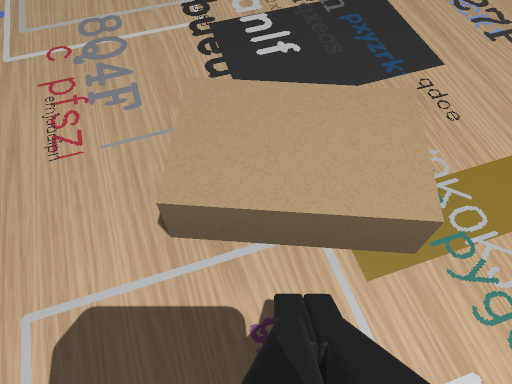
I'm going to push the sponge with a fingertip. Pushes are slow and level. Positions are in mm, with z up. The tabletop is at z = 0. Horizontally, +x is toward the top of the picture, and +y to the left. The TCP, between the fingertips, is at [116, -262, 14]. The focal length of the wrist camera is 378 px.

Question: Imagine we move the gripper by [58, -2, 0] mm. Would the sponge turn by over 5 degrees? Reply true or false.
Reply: false
